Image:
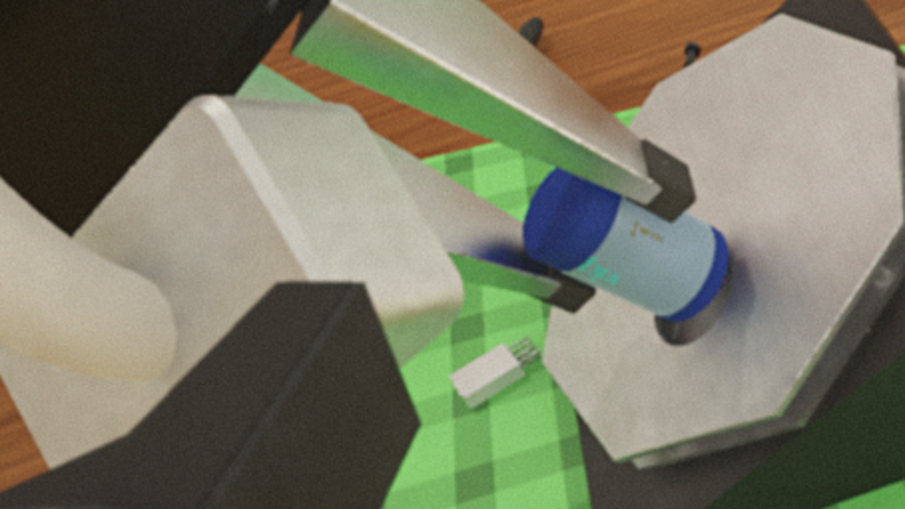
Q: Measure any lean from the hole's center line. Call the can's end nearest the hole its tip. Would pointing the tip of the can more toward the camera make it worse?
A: Yes
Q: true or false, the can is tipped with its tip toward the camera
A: true
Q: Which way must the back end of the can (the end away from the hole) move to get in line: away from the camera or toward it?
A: Toward it
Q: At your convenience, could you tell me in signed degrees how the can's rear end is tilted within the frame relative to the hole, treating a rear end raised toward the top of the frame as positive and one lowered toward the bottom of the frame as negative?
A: -2°
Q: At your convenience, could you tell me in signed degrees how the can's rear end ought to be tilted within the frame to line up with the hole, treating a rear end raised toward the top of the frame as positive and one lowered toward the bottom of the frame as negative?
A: +2°
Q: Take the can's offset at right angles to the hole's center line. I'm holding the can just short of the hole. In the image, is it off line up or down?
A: up
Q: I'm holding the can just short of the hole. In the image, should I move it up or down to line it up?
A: down
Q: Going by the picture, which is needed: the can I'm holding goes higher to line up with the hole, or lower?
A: lower
